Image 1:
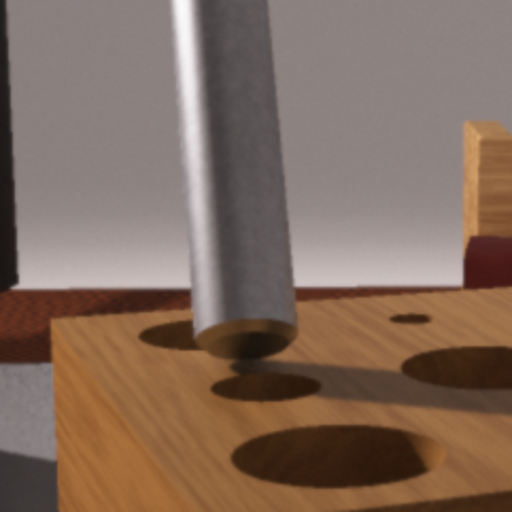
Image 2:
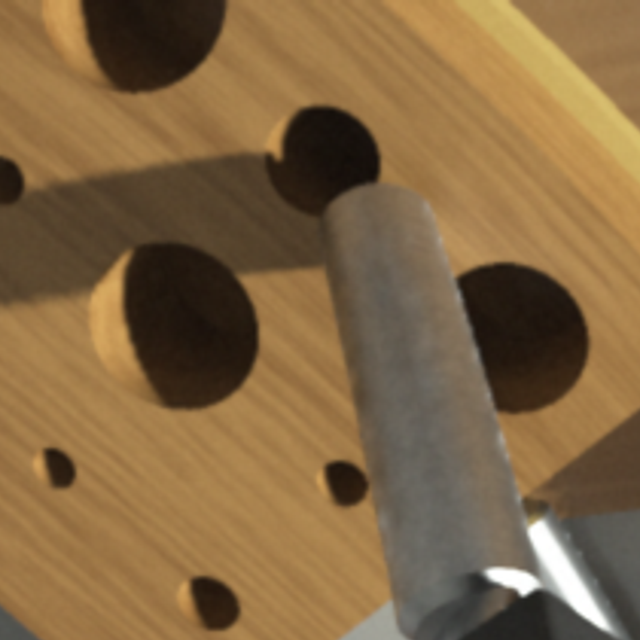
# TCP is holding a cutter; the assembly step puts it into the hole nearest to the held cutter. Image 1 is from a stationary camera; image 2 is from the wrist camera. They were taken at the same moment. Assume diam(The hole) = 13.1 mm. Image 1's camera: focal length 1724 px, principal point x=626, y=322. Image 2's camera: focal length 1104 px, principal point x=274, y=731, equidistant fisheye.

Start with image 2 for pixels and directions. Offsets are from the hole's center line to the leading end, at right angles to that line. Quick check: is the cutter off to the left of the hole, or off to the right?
It's off to the right.
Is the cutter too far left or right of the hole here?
right
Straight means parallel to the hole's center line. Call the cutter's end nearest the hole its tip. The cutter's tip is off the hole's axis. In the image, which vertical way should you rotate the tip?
Down
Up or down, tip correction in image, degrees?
Down 24.8°
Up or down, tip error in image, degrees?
Up 24.8°
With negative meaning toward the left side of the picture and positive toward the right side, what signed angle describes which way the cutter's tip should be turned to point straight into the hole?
+21.9°
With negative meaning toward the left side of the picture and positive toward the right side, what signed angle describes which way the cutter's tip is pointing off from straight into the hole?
-21.9°
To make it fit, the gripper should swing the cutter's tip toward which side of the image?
Right
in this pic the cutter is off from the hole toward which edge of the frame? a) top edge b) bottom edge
b
